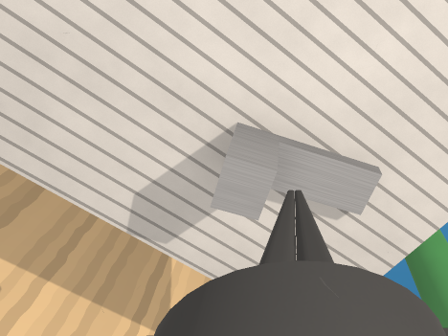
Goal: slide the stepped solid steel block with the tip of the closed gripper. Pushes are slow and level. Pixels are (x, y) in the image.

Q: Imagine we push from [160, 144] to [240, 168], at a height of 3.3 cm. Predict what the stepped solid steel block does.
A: It slides along with almost no turn.
